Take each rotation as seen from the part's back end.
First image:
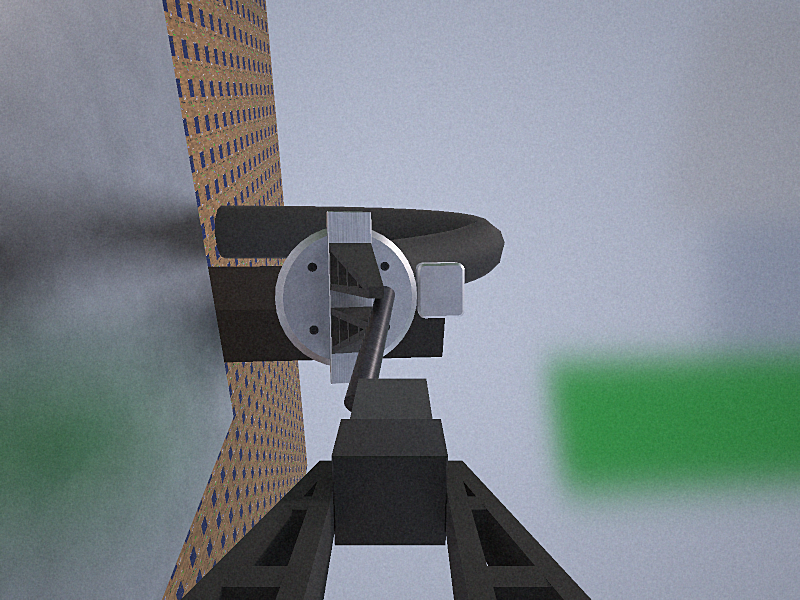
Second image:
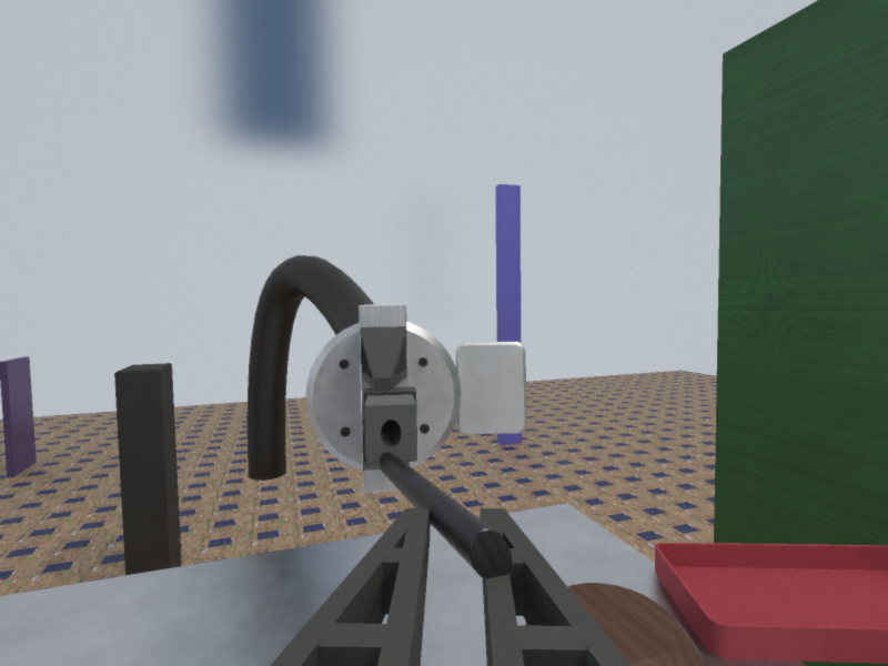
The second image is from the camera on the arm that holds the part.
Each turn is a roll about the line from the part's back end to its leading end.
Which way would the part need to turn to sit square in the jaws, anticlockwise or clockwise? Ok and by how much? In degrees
clockwise, 28 degrees
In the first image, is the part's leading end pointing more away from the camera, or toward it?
toward
